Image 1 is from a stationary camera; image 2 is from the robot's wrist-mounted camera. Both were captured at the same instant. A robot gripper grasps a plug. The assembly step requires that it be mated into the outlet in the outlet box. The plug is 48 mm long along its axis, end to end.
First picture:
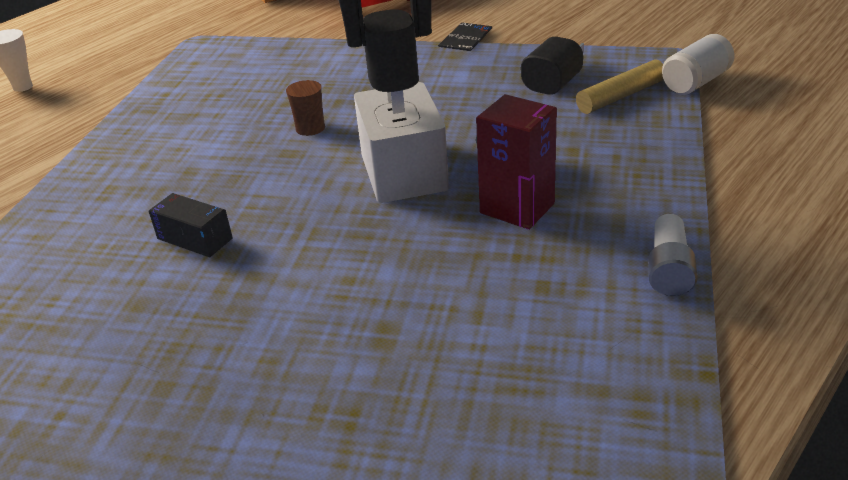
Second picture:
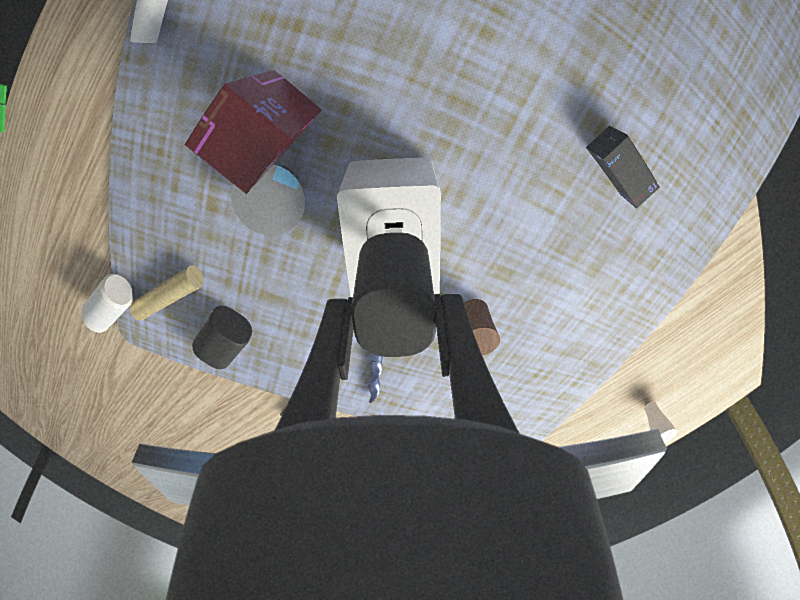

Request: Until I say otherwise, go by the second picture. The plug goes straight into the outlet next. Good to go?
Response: Yes. It's lined up and straight, so push it straight in.
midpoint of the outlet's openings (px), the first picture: [397, 114]
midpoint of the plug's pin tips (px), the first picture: [396, 107]
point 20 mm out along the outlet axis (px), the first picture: [393, 79]
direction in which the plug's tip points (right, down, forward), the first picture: [0.07, 0.80, 0.59]
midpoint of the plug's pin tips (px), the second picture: [394, 244]
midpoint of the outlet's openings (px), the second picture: [394, 239]
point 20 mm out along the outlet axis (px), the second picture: [394, 266]
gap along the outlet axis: 4.1 mm
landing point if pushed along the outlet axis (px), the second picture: [394, 239]
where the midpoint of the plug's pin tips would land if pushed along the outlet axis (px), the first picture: [397, 114]
